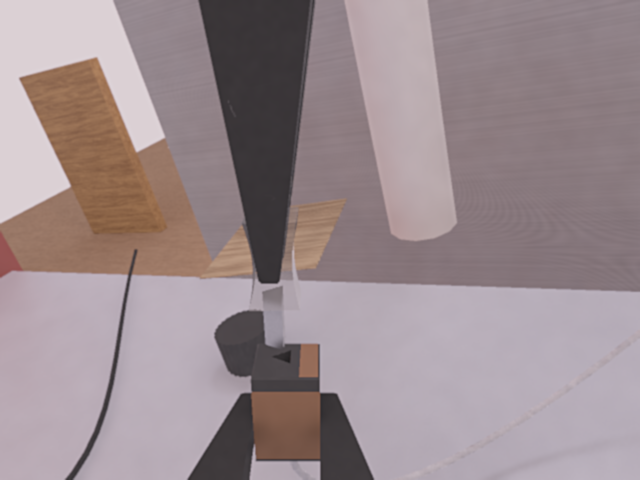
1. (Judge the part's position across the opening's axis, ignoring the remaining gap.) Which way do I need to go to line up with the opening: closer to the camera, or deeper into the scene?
Deeper into the scene.
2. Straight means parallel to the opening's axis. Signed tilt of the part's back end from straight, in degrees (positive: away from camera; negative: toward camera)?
-3°
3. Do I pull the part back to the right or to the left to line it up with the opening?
right
